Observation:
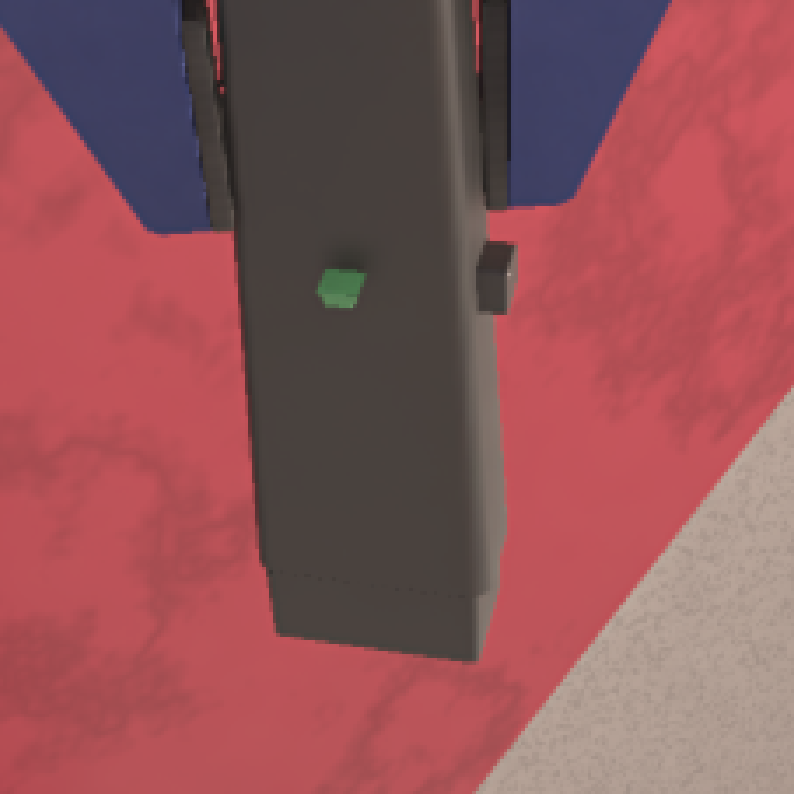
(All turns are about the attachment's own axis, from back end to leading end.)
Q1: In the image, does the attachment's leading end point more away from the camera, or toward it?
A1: Away
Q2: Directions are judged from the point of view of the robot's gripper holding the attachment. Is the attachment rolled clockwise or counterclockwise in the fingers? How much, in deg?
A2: Clockwise, 15.8 degrees
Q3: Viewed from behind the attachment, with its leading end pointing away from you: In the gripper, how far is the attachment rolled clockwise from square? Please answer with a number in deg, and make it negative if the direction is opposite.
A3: 15.8
